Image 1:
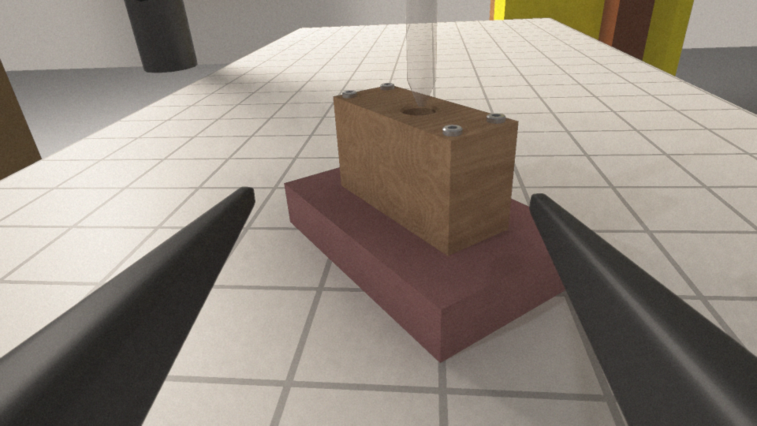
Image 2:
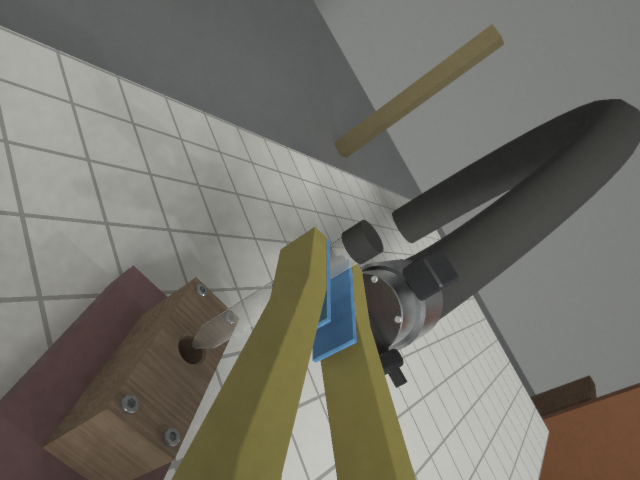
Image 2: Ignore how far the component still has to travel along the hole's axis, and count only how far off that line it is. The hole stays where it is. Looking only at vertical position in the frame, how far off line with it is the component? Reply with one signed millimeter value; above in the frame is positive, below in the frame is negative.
+1 mm
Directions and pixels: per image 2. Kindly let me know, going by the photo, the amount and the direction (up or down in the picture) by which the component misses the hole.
Up, 1 mm
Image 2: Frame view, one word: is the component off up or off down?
up
